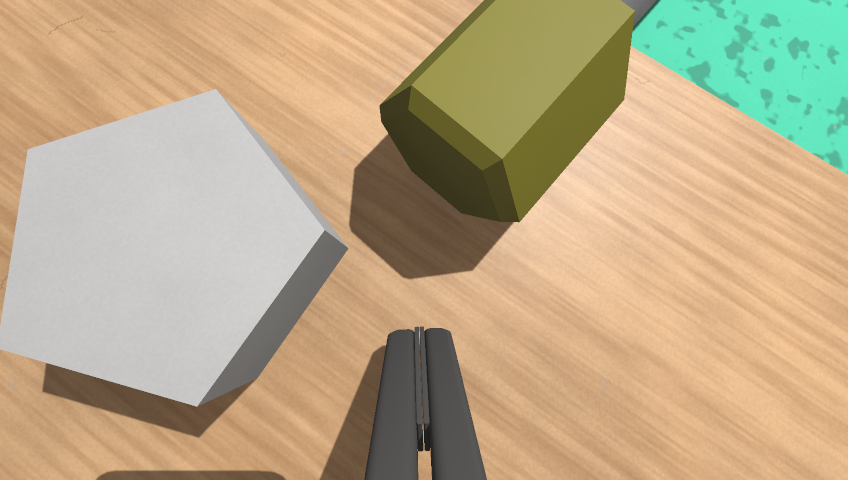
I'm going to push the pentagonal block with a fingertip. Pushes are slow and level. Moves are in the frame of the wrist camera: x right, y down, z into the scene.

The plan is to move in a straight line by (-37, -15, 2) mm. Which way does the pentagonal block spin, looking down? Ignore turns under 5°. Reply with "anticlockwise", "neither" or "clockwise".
neither
